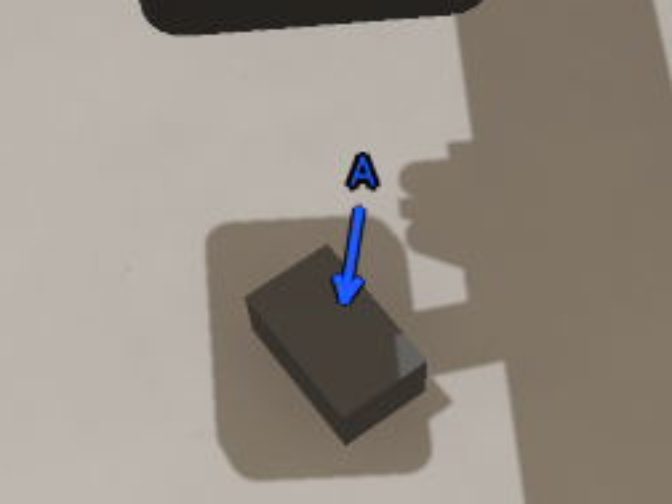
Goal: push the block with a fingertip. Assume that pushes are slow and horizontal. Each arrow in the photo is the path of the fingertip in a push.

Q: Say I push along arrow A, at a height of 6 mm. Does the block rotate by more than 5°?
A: Yes
